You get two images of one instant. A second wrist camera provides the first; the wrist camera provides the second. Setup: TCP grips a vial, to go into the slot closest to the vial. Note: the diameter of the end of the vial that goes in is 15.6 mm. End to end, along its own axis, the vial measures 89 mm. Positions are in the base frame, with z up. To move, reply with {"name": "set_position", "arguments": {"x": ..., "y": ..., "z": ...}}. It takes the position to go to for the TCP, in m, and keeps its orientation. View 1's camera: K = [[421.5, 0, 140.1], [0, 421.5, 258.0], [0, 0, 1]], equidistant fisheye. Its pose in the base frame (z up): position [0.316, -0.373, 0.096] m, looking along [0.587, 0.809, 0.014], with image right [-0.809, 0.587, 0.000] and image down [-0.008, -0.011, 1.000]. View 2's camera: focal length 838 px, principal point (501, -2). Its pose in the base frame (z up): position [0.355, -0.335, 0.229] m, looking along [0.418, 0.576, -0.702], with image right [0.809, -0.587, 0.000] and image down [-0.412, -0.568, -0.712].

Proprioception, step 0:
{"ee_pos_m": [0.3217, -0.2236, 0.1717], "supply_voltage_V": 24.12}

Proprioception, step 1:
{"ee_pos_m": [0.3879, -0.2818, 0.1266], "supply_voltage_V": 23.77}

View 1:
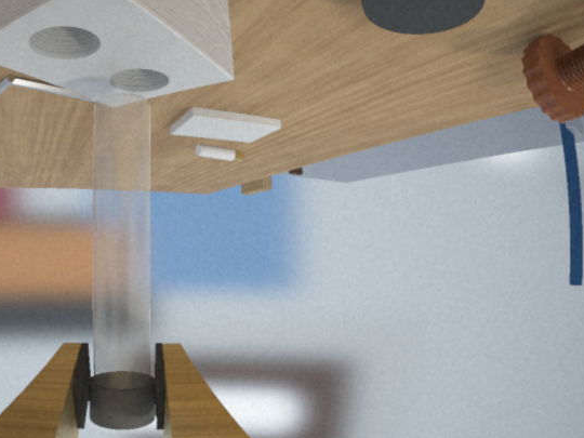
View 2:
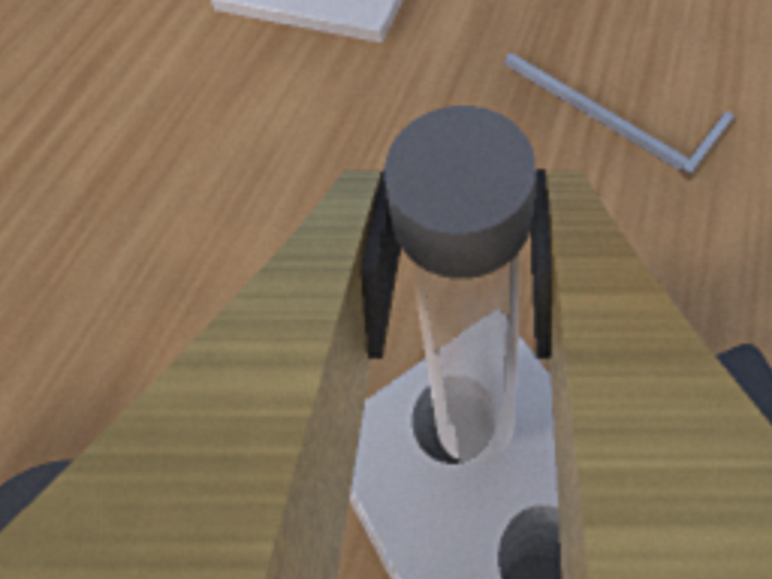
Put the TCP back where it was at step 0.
{"name": "set_position", "arguments": {"x": 0.3217, "y": -0.2236, "z": 0.1717}}
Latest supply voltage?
23.77 V
